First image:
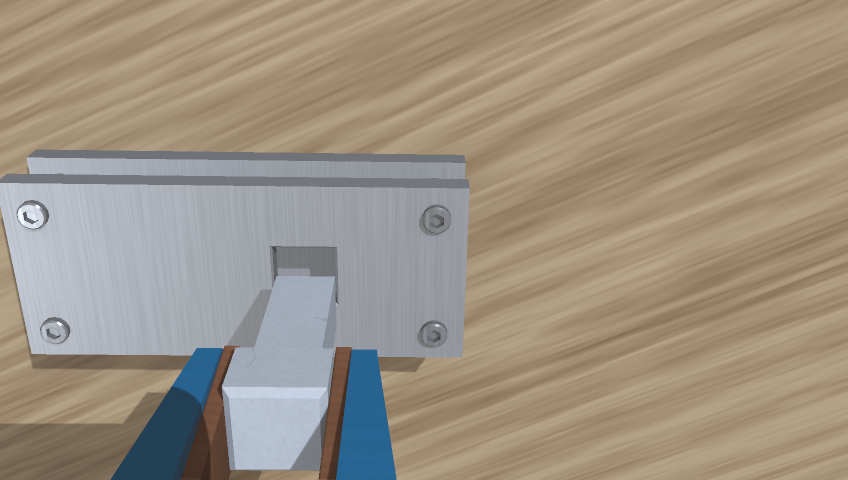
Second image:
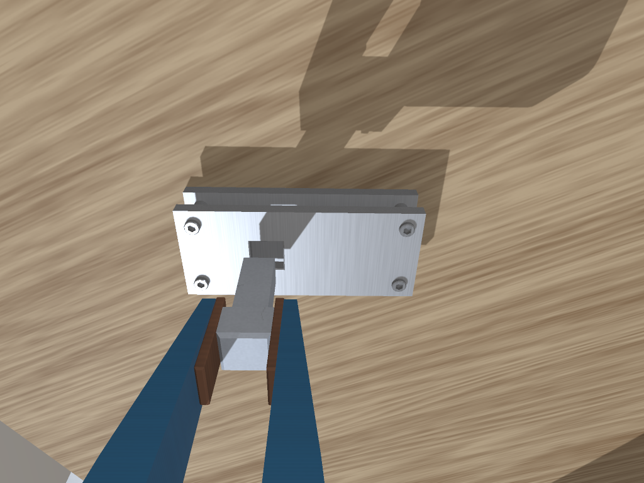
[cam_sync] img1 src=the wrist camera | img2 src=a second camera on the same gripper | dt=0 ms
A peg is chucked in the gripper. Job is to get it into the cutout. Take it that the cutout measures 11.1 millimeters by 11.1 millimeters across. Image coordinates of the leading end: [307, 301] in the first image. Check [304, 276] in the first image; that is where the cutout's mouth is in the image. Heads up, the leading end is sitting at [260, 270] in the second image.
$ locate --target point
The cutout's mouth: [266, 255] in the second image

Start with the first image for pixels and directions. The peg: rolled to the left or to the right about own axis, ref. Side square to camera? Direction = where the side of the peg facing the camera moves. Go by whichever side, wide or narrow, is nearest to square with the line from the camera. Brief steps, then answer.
Across its leading end, its midline runs from [278, 301] to [335, 302]
Square to the camera, that would run from [278, 295] to [335, 307]
So it's rolled about 13° to the left
=> Left
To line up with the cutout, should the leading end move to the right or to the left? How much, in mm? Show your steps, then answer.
Leading end at [307, 301], cutout at [304, 276]
Gap along the axis ≈ 8.5 mm
Pushed straight in, it lands at [312, 278]
Its miss has a component of 7.8 px to the right
Scale that way ≈ 5.66 px/mm
Offset = 7.8 / 5.66 = 1.4 mm
=> Left, 1.4 mm
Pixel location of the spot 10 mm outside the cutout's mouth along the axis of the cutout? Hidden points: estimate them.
[297, 304]
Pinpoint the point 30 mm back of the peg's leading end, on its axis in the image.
[282, 409]
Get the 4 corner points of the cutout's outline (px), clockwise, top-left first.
[271, 248], [335, 248], [336, 303], [275, 303]
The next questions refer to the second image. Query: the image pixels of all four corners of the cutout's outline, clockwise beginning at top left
[249, 241], [282, 242], [283, 269], [251, 268]
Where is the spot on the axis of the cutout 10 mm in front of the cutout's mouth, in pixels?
[263, 273]
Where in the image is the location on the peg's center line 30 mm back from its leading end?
[248, 338]
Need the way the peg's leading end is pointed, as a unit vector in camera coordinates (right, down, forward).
[-0.01, -0.55, 0.84]
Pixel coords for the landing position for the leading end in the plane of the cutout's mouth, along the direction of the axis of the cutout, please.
[262, 254]
